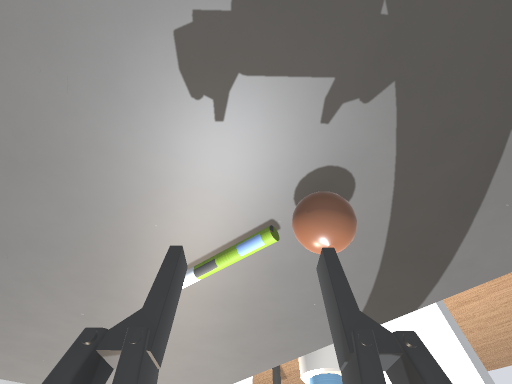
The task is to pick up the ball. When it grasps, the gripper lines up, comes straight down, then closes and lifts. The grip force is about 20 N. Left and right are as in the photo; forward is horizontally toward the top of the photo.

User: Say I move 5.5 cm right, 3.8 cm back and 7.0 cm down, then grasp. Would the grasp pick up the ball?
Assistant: Yes.

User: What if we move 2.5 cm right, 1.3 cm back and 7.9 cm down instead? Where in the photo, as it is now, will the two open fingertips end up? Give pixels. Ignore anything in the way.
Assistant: (244, 184) and (328, 186)

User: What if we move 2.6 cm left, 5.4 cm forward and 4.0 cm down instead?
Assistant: (130, 118) and (265, 121)

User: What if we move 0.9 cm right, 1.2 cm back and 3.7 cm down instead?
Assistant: (215, 221) and (317, 222)
